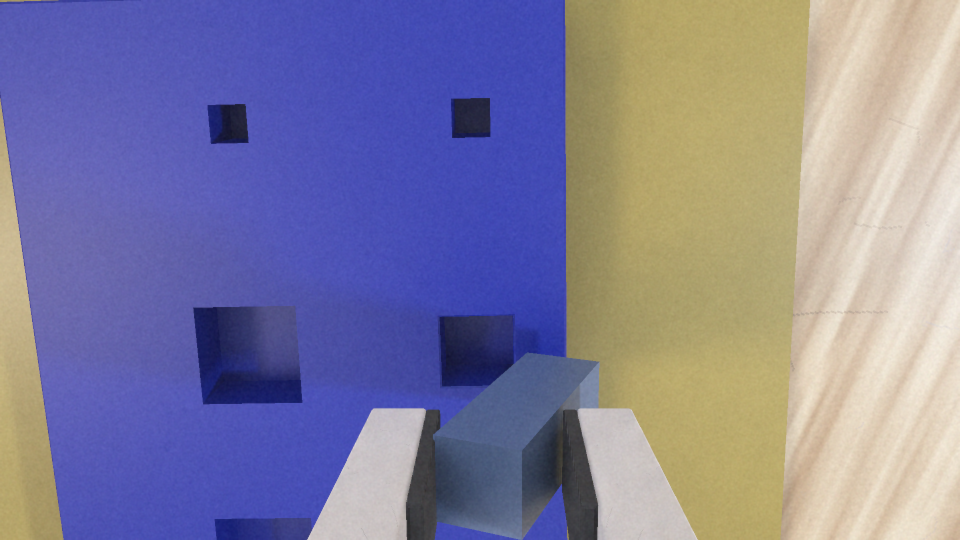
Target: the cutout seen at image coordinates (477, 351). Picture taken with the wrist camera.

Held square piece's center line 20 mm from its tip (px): [520, 438]
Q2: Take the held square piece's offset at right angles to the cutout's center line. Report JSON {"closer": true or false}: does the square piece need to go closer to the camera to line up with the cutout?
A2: {"closer": true}
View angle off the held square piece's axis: 28 degrees
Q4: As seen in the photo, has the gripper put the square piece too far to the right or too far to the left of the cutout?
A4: It has put it too far to the right.
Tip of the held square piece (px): [562, 392]
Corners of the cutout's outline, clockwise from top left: [439, 317], [513, 315], [514, 385], [442, 387]
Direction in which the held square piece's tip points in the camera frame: [0.40, -0.21, 0.89]
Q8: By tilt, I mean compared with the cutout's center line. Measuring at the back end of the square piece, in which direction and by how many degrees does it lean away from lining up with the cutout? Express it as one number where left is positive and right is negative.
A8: +22°
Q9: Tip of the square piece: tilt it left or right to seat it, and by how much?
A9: Left by 22°
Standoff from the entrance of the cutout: 8.9 mm
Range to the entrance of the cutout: 15.5 cm
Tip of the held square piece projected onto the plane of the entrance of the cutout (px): [558, 374]
